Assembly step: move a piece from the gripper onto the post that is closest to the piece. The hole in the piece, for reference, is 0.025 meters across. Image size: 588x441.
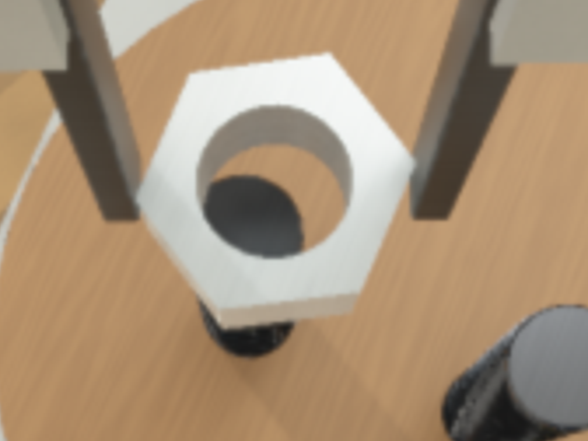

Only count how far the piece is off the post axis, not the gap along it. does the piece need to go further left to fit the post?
yes
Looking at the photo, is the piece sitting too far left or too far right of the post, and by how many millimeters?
Too far right, 5.8 mm
